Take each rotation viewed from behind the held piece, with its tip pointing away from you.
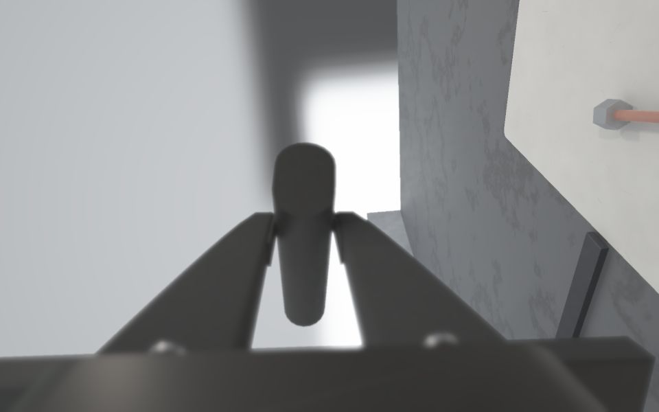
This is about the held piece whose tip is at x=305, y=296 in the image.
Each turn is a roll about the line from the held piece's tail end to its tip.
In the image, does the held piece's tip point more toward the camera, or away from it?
away
